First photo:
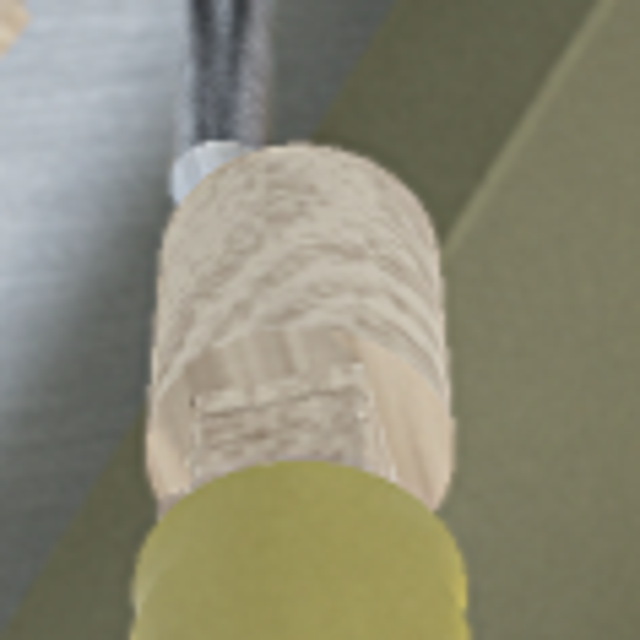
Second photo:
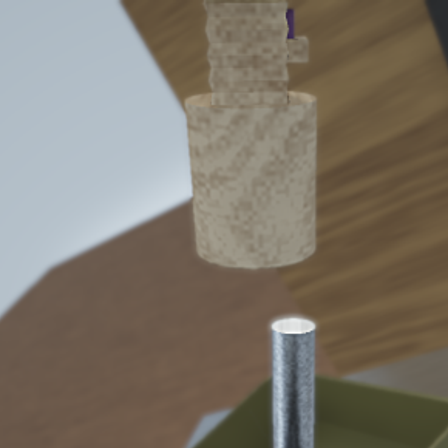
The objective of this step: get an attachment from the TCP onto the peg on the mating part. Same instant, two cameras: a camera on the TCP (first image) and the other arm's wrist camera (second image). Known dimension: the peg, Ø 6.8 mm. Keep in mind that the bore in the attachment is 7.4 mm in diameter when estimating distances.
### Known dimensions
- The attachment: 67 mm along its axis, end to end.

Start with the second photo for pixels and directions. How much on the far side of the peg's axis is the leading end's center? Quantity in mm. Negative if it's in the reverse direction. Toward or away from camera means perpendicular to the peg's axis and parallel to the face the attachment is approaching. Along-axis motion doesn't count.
-1
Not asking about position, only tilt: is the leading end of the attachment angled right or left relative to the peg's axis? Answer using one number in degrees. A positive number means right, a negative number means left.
+1
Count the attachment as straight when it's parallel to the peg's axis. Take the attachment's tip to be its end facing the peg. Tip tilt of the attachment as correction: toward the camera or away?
As correction, the tip should be tilted 3° toward the camera.
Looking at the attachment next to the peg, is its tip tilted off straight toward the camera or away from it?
Its tip is tilted off away from the camera.
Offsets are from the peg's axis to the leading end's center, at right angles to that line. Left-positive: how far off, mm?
5 mm
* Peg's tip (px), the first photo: (222, 184)
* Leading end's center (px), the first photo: (299, 264)
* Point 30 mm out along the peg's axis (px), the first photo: (210, 473)
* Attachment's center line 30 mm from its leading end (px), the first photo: (299, 567)
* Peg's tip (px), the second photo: (293, 326)
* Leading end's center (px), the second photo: (256, 250)
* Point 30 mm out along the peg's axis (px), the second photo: (293, 113)
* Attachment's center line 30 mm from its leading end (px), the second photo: (247, 10)
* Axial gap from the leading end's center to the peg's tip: 12 mm
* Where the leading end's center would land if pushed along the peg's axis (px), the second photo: (258, 327)
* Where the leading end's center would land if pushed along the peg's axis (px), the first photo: (299, 160)
